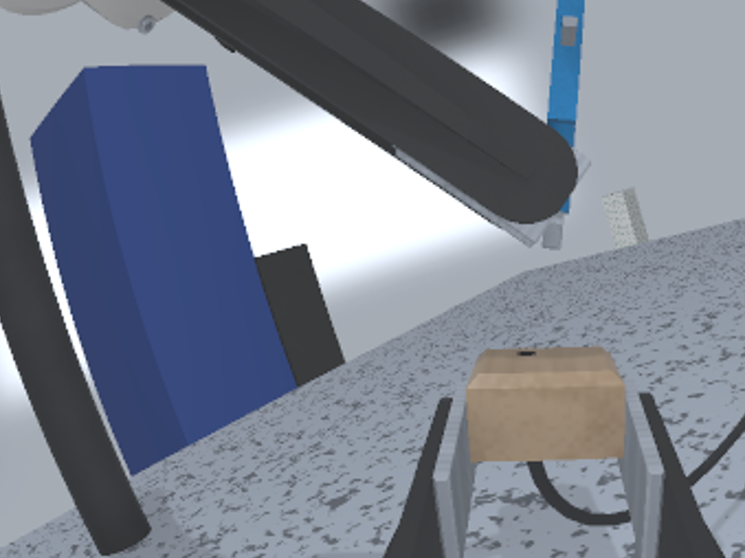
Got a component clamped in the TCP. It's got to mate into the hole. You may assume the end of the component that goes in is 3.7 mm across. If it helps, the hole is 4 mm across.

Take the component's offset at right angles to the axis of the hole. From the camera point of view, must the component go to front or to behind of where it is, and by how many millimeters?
To behind, 3.7 mm

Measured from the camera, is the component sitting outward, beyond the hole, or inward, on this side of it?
Inward

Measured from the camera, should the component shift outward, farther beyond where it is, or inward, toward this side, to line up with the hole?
Outward

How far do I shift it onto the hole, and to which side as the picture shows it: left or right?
5.3 mm to the left

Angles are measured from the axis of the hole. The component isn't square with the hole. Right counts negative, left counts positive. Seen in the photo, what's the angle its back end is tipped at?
-6°

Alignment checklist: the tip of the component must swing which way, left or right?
right

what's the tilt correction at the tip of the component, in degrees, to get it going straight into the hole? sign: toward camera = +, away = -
-10°
